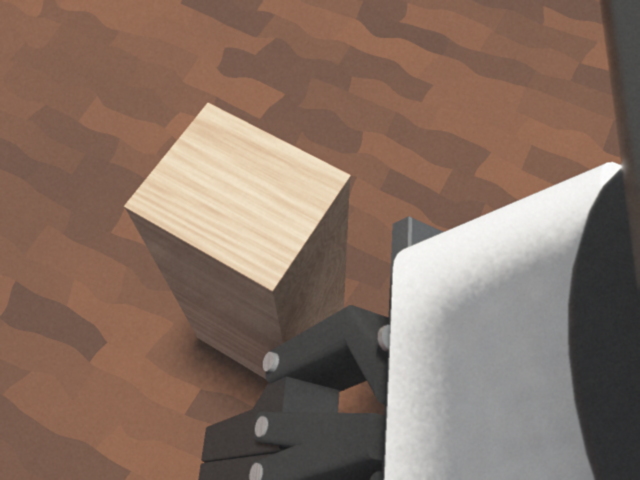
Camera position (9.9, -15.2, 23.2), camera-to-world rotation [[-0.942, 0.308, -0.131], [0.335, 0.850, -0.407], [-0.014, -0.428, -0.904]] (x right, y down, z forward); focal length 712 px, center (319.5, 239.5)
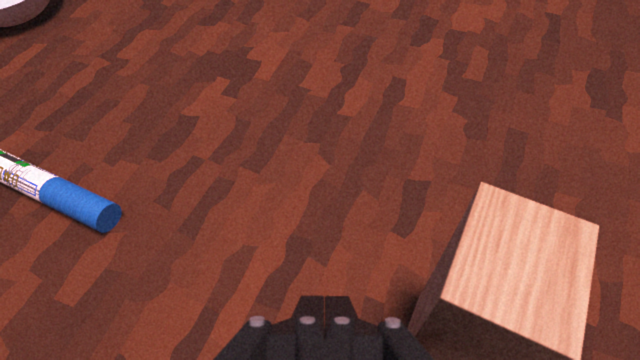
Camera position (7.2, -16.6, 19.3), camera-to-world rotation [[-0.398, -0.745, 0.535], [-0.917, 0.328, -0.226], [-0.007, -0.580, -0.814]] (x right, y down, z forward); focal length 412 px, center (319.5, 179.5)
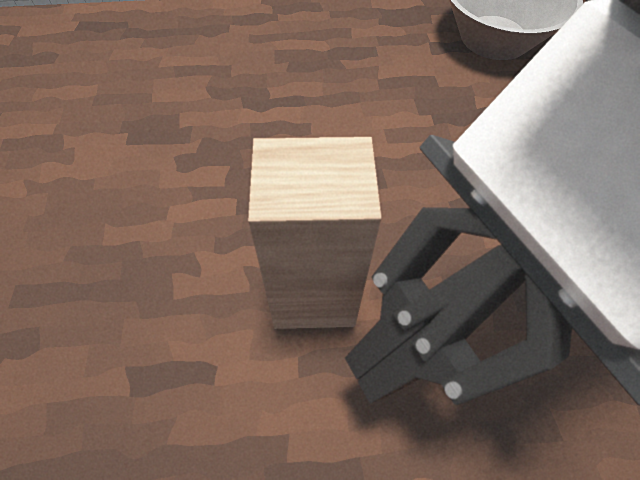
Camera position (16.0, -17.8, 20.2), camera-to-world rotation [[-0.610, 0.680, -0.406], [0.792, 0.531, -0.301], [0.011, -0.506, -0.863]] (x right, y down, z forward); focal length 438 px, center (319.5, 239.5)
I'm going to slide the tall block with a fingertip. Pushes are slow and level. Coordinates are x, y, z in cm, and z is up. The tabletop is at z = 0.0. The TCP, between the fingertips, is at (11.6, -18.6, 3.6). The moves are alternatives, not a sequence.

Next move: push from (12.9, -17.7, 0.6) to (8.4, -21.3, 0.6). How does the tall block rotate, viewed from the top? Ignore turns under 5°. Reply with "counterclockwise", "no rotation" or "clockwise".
counterclockwise

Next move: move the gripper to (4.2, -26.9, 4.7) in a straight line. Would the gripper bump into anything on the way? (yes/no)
yes

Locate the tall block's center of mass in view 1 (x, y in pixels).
(258, 273)
